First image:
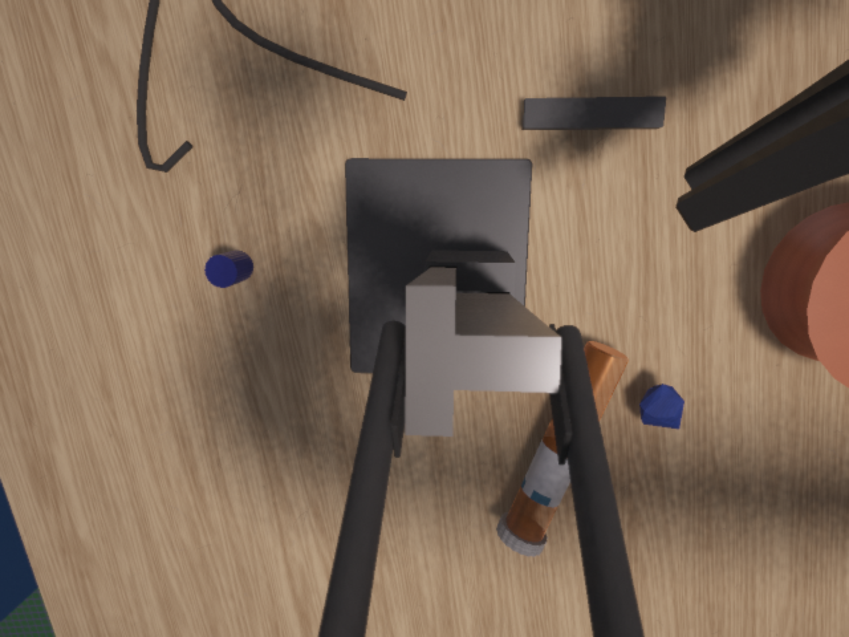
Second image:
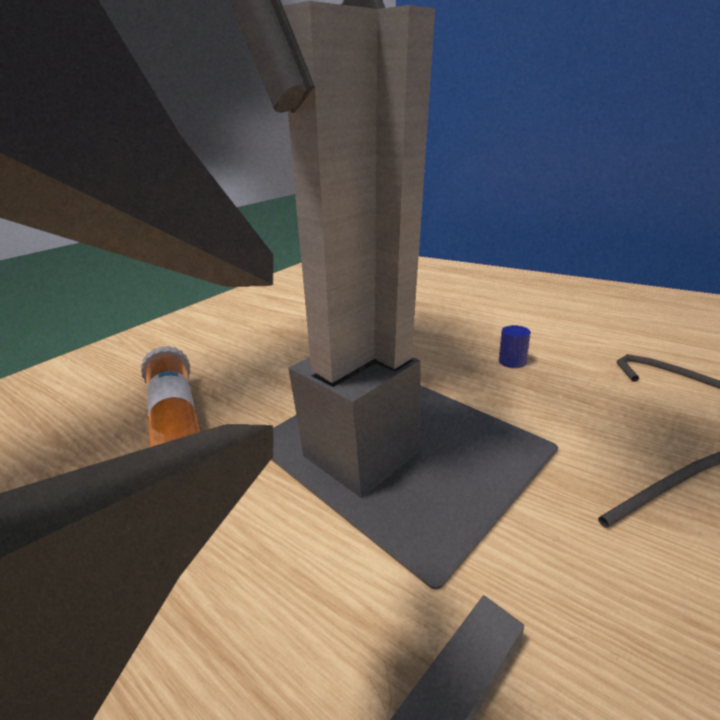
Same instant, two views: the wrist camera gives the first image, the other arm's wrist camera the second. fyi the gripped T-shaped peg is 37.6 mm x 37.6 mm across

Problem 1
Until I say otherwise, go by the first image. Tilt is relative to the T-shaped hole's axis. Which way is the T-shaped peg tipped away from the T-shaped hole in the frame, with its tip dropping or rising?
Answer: dropping
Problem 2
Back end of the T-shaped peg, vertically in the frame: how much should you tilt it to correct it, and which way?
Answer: 5.7°, down
